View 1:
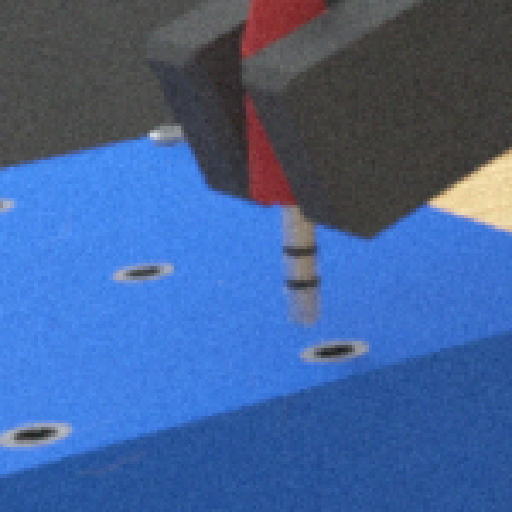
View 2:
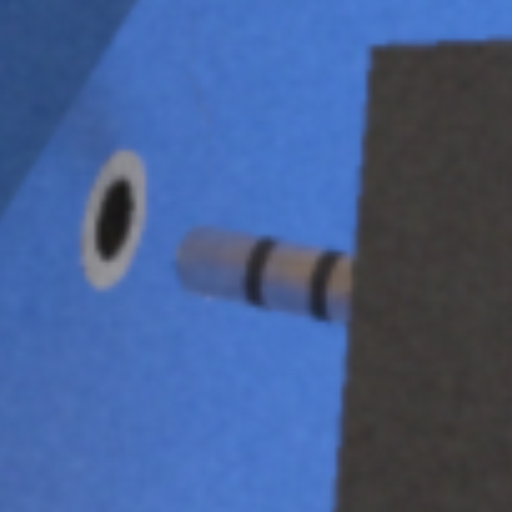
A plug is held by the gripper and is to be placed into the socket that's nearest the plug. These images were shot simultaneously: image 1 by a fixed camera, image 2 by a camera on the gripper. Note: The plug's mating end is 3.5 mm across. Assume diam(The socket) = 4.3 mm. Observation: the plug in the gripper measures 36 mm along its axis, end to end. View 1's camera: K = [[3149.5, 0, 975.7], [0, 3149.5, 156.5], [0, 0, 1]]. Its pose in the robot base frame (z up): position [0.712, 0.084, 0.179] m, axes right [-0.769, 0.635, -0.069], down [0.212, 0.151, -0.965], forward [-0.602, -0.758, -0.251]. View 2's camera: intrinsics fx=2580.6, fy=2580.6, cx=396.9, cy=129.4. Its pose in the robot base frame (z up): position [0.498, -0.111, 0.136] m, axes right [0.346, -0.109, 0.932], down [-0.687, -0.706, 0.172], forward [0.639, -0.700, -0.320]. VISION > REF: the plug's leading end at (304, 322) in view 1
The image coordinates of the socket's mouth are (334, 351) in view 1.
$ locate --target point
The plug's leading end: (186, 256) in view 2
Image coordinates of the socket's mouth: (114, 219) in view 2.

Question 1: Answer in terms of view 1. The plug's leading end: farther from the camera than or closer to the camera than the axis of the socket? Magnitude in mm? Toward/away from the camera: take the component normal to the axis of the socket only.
2 mm farther
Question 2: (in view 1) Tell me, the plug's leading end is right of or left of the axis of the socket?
left
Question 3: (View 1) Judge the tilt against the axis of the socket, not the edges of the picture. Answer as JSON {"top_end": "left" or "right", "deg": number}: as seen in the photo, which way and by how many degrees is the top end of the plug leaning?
{"top_end": "right", "deg": 4}
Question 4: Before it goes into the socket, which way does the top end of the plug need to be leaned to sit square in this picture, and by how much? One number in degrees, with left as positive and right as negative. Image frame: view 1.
4°
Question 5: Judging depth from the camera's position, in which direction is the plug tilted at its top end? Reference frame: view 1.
Toward the camera's position
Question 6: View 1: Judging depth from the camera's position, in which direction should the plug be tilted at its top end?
Away from the camera's position
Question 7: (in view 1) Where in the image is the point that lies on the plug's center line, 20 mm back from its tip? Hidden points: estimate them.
(294, 136)
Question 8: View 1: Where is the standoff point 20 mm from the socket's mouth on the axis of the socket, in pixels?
(310, 164)
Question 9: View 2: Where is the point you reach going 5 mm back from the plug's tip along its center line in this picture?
(274, 274)
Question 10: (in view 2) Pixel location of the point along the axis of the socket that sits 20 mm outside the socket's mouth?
(497, 297)
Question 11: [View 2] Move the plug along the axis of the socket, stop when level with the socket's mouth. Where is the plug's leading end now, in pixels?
(136, 246)
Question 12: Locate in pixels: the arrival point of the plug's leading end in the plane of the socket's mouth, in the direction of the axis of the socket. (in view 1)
(308, 348)
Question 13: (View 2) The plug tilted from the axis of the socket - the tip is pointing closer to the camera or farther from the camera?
farther
